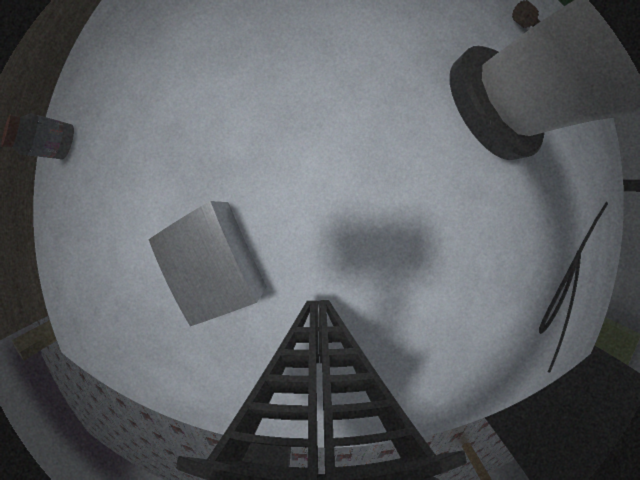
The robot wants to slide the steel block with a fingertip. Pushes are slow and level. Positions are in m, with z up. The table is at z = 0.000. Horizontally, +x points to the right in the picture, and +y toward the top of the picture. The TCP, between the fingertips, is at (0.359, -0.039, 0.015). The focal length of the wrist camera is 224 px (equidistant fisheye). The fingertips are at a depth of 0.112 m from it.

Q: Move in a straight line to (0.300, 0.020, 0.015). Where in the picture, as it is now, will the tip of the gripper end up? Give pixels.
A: (203, 190)

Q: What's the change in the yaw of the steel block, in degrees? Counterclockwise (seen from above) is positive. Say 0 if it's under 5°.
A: 17

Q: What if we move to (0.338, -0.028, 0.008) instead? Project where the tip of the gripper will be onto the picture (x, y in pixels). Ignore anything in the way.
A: (278, 278)

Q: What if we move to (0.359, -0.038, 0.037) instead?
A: (318, 323)
